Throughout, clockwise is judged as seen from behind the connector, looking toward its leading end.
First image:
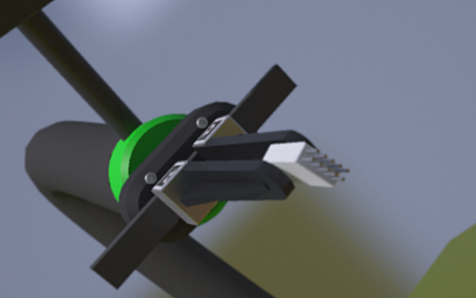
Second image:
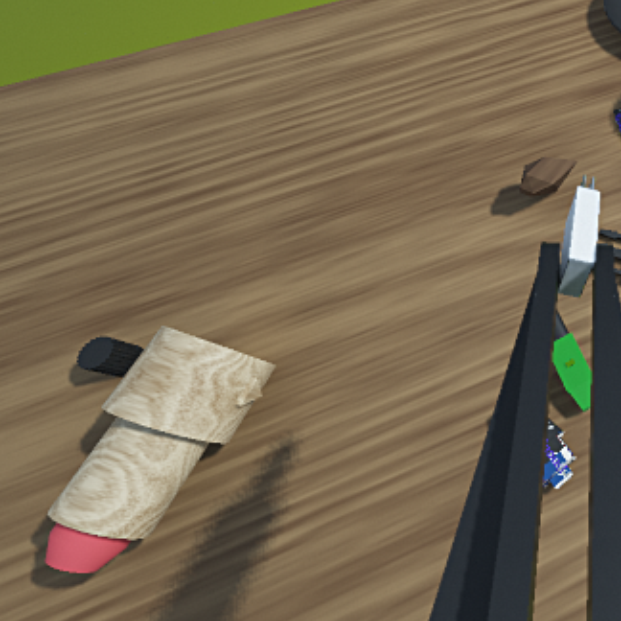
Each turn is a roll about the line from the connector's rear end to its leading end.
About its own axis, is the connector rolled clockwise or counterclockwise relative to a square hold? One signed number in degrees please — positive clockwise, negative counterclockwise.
13
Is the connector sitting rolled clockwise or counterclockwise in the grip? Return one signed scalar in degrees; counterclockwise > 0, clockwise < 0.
-13
